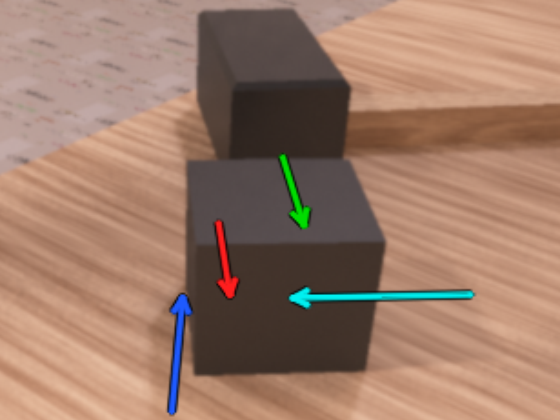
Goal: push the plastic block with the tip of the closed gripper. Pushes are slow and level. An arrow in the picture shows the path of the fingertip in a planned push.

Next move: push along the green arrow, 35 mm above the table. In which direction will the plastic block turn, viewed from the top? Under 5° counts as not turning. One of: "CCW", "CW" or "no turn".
CW
